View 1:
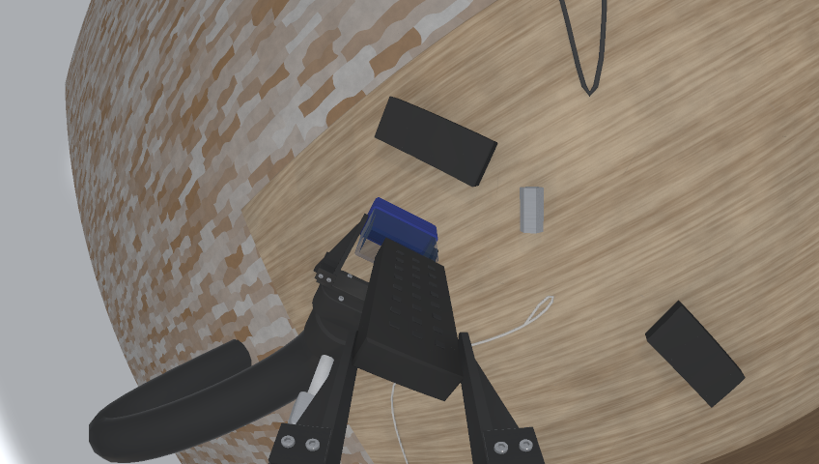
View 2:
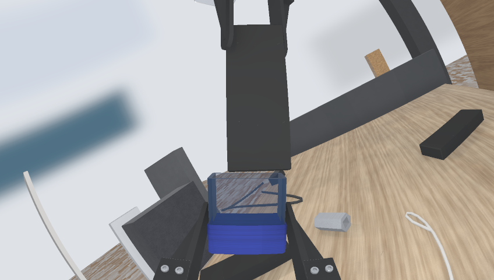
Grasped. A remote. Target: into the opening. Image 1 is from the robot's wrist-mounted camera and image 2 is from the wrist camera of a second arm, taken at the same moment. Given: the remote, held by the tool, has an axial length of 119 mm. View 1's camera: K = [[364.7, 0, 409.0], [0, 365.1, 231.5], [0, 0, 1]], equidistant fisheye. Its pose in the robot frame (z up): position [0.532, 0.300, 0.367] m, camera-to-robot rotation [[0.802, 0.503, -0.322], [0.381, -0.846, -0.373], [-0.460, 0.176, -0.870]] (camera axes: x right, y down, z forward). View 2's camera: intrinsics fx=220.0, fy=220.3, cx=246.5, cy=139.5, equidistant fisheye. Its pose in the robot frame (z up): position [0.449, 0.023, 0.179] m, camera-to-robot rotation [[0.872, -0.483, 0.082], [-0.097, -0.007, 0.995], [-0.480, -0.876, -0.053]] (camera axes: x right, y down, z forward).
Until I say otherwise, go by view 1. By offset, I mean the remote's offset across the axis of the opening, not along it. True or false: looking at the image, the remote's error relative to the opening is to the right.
True
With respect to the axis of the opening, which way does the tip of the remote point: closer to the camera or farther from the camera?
farther
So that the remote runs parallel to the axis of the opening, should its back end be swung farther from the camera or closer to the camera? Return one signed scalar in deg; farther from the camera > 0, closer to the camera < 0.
4.3
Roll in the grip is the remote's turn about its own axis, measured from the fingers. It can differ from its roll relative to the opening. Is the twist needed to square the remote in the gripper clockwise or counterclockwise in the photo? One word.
counterclockwise
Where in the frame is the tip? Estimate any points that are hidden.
(409, 261)
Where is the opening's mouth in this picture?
(396, 256)
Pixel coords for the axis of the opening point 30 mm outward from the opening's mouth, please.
(394, 277)
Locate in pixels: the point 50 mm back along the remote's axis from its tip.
(409, 295)
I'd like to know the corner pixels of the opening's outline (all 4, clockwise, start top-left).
(371, 229), (433, 260), (420, 281), (359, 252)
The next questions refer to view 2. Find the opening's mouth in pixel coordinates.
(246, 175)
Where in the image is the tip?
(259, 170)
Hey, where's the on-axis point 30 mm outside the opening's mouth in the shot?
(246, 135)
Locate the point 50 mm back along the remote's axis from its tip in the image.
(257, 105)
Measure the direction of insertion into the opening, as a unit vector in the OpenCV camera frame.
[0.00, 1.00, 0.01]
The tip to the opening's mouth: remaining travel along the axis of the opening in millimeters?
3.5 mm
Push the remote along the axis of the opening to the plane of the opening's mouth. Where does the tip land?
(259, 175)
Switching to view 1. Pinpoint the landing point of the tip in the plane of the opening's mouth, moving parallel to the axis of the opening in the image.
(409, 258)
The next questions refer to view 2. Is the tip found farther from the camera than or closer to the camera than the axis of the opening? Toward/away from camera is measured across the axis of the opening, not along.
farther
